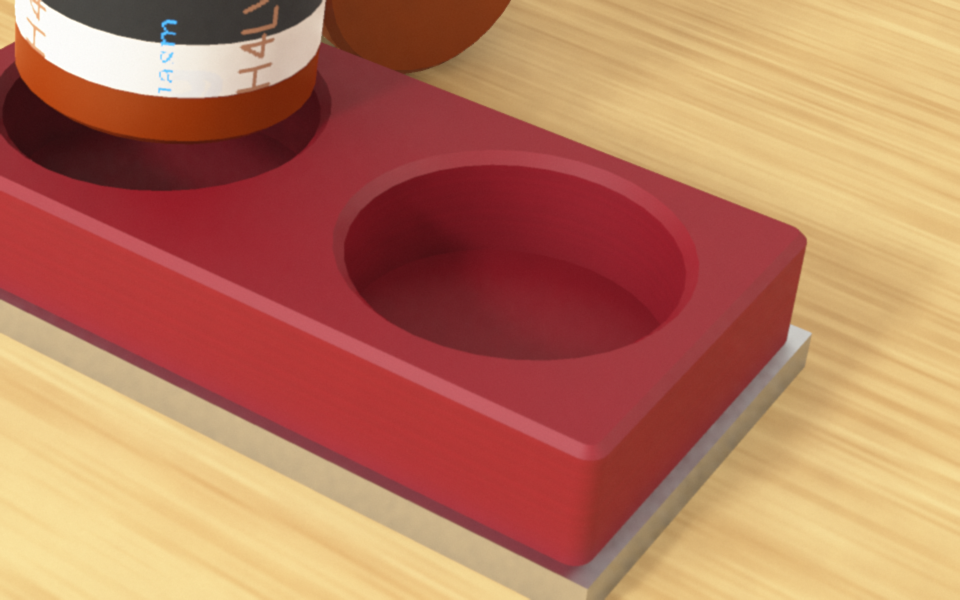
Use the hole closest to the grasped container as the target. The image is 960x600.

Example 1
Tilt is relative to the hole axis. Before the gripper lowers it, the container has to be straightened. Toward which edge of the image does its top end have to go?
Left
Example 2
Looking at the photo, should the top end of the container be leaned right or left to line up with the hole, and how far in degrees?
Left, 4.4°
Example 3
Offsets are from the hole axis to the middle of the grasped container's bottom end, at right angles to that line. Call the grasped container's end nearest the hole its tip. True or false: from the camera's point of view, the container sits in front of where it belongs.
False
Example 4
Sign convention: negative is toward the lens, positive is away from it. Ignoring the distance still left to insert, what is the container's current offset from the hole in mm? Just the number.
4
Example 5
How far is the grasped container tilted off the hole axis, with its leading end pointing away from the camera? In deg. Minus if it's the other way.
0.7
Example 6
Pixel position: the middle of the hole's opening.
(163, 98)
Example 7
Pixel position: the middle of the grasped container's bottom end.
(166, 69)
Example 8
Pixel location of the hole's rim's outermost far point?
(161, 23)
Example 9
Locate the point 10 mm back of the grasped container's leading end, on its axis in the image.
(170, 23)
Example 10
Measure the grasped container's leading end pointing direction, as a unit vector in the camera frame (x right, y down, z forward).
[-0.15, 0.80, 0.58]
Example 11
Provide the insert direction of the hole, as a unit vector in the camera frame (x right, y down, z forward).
[-0.07, 0.81, 0.59]
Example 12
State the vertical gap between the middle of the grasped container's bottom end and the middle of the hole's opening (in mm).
4
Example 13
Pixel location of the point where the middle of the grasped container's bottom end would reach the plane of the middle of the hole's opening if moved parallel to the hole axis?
(167, 89)
